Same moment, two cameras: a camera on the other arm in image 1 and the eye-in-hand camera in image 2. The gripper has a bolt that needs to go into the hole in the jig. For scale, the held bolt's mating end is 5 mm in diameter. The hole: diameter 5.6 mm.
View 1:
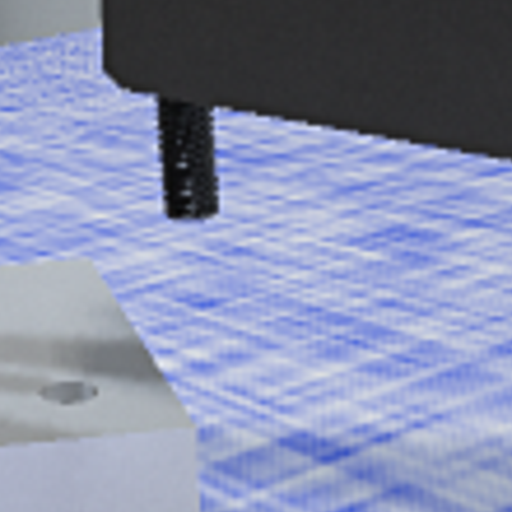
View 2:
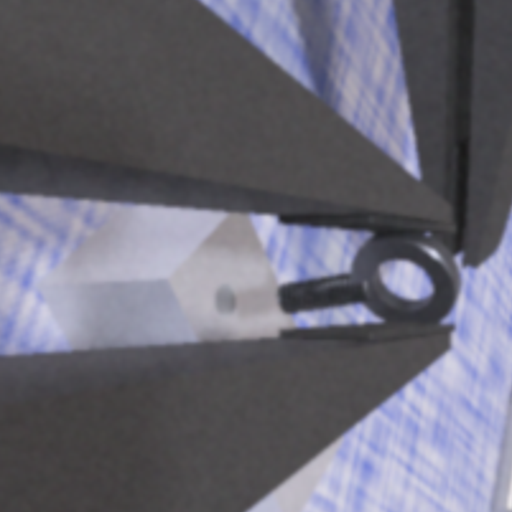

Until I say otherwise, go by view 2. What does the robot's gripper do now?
Swing the bolt's rear end 6° toward the bottom of the picture, pivoting on its leading end. Move the bolt 12.9 mm away from the viewer. Then guide it straight in.
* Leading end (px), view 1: (191, 212)
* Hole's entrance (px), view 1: (69, 392)
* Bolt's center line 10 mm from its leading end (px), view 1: (183, 104)
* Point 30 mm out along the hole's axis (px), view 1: (50, 89)
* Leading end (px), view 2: (285, 299)
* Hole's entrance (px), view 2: (225, 301)
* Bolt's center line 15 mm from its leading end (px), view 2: (377, 284)
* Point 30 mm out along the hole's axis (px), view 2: (393, 294)
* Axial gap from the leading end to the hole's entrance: 19.0 mm
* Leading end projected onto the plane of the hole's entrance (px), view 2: (174, 303)
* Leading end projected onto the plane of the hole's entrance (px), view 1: (197, 409)
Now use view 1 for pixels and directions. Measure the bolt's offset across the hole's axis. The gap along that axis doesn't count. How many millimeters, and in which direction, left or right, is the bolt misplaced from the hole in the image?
11.9 mm, right
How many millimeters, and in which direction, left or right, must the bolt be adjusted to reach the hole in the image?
11.9 mm, left
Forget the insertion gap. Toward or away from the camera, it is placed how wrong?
Too much toward the camera
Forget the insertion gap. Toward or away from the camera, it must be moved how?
Away from the camera
